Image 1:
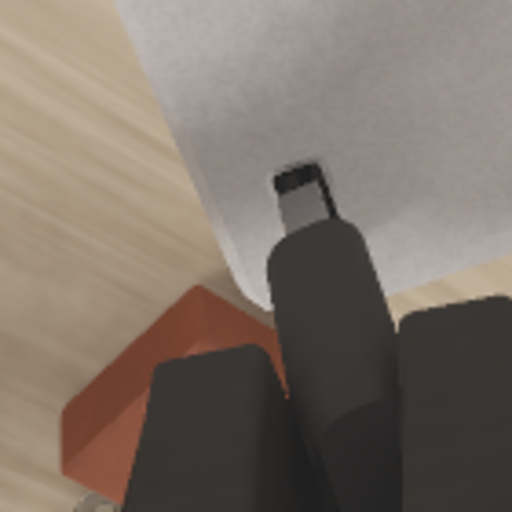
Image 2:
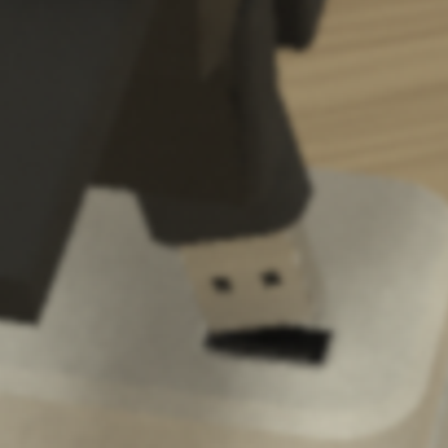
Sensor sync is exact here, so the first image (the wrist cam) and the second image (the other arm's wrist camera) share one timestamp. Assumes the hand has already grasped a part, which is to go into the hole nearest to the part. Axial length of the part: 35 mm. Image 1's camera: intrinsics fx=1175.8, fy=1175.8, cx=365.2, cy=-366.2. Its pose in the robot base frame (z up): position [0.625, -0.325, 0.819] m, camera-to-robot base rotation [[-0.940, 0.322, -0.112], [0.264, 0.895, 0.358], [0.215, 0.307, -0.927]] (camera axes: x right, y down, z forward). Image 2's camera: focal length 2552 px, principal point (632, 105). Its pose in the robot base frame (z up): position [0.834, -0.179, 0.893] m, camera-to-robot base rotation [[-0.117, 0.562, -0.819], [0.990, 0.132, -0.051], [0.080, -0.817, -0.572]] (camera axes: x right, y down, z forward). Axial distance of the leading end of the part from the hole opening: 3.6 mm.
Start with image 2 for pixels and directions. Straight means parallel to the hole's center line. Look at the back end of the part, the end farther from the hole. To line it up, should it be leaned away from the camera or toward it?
Toward it
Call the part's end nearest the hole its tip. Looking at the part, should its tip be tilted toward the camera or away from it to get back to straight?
away
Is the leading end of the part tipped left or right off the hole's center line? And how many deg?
right, 15.6°
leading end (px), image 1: (314, 241)
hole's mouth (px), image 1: (311, 212)
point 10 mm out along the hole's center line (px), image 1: (321, 292)
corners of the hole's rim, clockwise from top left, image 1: (269, 176), (318, 160), (350, 246), (304, 262)
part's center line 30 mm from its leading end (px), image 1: (366, 432)
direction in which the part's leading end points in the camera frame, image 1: [-0.18, 0.01, 0.98]
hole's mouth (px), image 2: (268, 339)
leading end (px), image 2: (268, 314)
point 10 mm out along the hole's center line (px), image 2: (266, 268)
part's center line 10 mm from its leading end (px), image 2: (239, 233)
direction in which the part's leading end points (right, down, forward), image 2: [0.22, 0.85, 0.48]
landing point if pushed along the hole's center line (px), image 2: (269, 340)
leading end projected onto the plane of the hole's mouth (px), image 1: (311, 213)
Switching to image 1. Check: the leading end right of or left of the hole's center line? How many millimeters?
0.0 mm
